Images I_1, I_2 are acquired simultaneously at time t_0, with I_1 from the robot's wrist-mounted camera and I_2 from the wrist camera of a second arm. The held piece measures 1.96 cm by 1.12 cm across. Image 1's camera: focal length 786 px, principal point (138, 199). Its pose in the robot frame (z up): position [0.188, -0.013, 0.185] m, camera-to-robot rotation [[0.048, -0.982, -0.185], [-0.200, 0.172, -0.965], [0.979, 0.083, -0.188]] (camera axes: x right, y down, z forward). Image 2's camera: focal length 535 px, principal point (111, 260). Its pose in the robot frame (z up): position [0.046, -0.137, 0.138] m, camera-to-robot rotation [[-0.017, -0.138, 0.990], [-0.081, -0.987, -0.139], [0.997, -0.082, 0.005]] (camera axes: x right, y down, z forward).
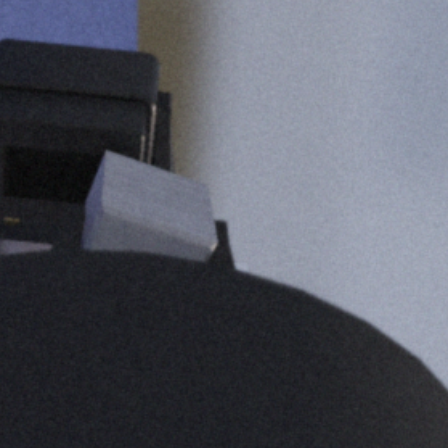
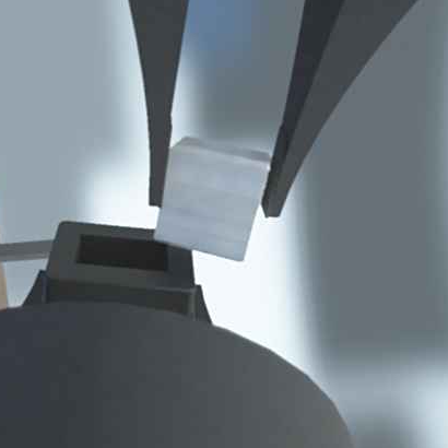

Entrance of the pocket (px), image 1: (55, 176)
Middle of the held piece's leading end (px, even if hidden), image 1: (146, 191)
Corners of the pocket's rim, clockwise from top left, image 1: (1, 144), (111, 155), (108, 206), (3, 196)
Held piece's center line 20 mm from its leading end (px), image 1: (147, 249)
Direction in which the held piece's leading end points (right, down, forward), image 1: [0.00, -0.47, 0.88]
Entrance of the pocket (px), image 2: (122, 252)
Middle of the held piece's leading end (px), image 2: (201, 244)
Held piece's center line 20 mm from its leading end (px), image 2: (221, 155)
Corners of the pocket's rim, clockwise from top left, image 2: (80, 233), (167, 241), (168, 272), (74, 263)
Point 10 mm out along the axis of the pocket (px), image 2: (126, 213)
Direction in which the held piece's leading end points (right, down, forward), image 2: [-0.13, 0.89, 0.43]
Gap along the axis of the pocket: 3.3 mm
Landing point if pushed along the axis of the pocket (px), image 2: (199, 256)
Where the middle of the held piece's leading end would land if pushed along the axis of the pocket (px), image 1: (147, 180)
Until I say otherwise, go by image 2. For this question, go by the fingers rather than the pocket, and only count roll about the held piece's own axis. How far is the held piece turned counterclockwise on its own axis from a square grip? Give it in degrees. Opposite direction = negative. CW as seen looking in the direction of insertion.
-16.0
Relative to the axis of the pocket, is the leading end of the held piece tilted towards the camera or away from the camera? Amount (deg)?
Towards, 10.0°
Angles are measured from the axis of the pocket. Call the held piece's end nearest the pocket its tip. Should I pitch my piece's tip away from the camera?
Yes.
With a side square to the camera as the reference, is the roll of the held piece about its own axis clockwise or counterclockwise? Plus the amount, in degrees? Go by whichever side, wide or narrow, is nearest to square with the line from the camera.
Clockwise, 5.7°
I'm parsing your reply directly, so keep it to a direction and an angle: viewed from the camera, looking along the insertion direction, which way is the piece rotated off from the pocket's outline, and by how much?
clockwise 16.3°
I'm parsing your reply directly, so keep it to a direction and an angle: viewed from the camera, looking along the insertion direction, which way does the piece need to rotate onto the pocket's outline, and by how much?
counterclockwise 16.3°
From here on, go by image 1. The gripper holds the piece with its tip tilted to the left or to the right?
The tip is tilted to the left.
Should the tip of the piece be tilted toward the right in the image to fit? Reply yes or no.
yes
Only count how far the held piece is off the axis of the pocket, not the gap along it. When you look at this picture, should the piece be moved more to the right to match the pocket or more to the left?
left
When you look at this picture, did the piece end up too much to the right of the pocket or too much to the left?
right
